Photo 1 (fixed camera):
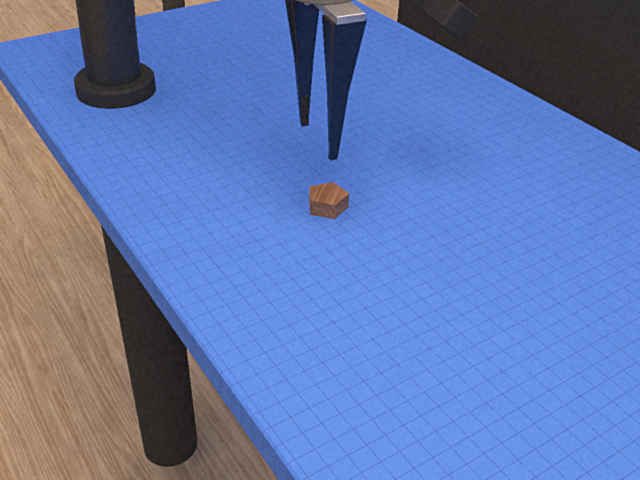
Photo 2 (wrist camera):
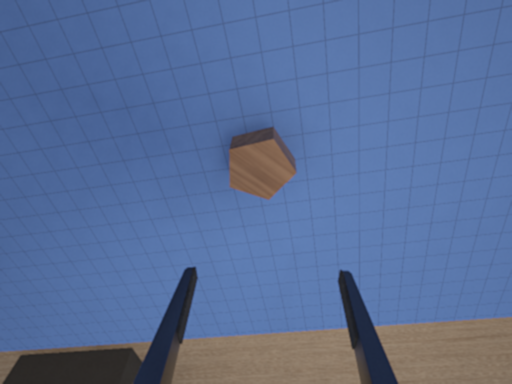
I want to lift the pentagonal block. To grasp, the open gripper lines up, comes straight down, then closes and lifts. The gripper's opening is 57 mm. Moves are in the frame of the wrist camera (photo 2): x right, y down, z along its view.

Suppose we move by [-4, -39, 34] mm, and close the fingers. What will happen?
The fingers miss it, and close on air.
